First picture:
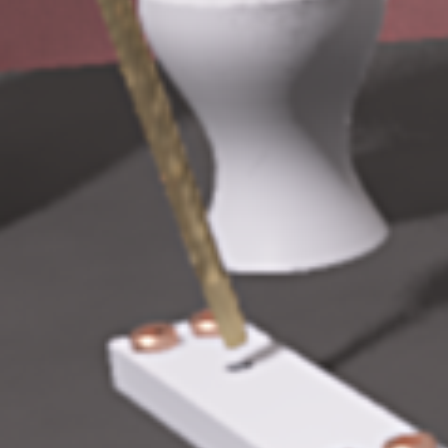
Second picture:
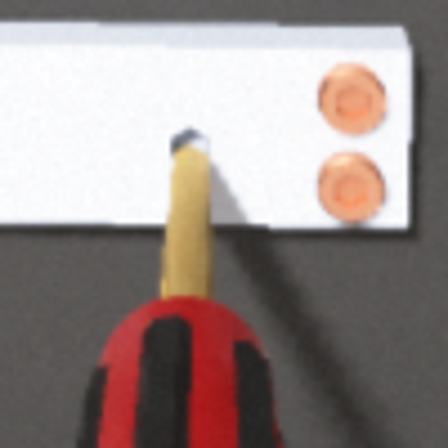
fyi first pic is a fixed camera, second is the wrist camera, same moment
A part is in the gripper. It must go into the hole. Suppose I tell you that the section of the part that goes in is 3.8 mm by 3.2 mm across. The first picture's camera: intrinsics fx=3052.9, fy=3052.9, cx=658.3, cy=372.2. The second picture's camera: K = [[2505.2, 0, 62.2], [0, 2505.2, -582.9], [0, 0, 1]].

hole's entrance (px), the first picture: (239, 366)
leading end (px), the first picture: (237, 343)
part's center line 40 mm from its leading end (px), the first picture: (137, 65)
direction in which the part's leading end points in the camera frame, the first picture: [0.24, 0.85, 0.48]
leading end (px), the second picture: (190, 163)
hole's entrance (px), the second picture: (189, 148)
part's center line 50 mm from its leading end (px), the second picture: (187, 295)
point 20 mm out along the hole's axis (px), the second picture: (194, 242)
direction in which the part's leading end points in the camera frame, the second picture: [0.06, 0.10, 0.99]
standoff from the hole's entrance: 3.2 mm
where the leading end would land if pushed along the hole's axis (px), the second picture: (189, 149)
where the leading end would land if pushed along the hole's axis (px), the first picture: (240, 366)

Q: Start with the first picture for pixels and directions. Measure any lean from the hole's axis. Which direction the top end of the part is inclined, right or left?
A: It is inclined to the left.

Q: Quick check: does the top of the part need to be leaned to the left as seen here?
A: No.

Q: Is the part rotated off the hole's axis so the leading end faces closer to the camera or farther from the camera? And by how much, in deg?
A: farther, 6 degrees

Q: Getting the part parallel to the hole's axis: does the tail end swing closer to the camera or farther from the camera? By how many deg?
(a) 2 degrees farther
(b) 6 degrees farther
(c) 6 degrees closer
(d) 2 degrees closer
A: b

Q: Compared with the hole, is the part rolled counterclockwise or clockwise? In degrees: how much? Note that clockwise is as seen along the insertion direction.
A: Unclear from this view: somewhere between 13 degrees clockwise and 15 degrees counterclockwise. I'd look again from closer, or from another side.
